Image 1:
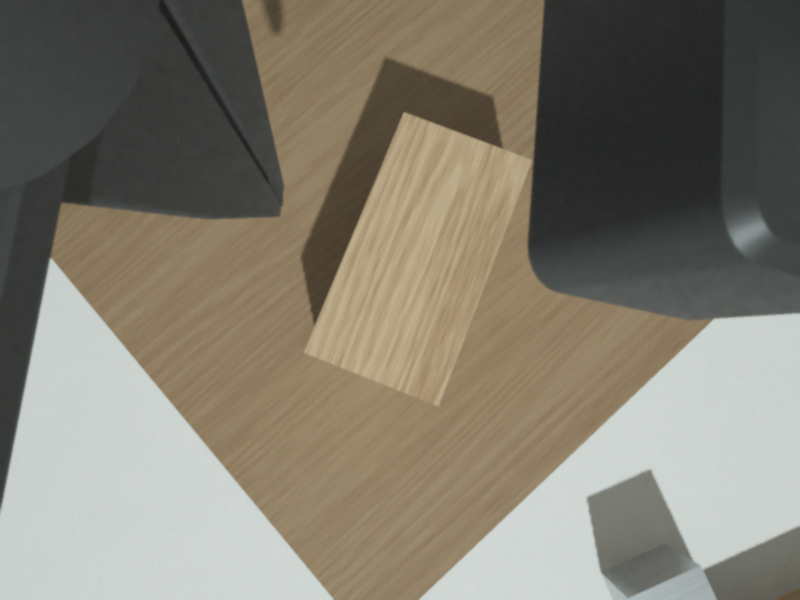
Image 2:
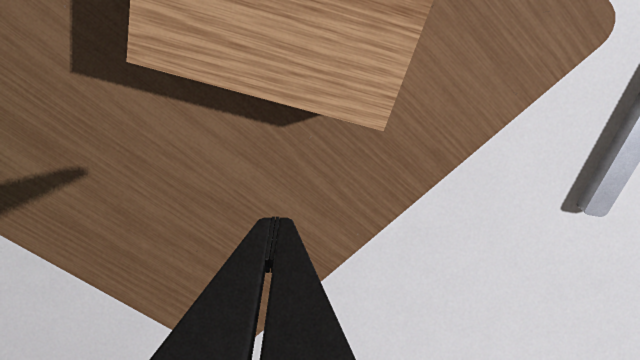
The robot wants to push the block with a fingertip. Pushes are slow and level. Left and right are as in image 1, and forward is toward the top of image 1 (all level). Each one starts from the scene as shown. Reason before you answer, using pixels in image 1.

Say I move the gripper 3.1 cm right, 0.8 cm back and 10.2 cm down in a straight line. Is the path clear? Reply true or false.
Path of the gripper's tip: (275, 201) to (392, 287)
Height above the table: 10.6 cm to 0.4 cm
After 6.7 cm, a finger hits the block at (355, 264).
Answer: false

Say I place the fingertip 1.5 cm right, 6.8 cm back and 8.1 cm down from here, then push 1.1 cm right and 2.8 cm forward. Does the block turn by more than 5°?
Center of mass: (419, 265)
Path: (351, 429) to (380, 358)
Looking along the push, its line passes 0.1 cm left of the center of mass.
That leaves almost no lever to turn it.
Answer: No.

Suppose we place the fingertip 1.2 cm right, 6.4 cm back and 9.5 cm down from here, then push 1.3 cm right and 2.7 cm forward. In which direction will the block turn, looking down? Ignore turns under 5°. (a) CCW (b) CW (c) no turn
Center of mass: (419, 265)
Path: (348, 416) to (379, 351)
The line of the push goes through the center of mass.
That leaves almost no lever to turn it.
Answer: c

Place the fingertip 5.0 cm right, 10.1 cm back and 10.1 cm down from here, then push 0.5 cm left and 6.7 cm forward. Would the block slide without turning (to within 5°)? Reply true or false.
Center of mass: (419, 265)
Path: (437, 505) to (424, 346)
The line of the push goes through the center of mass.
That leaves almost no lever to turn it.
Answer: true
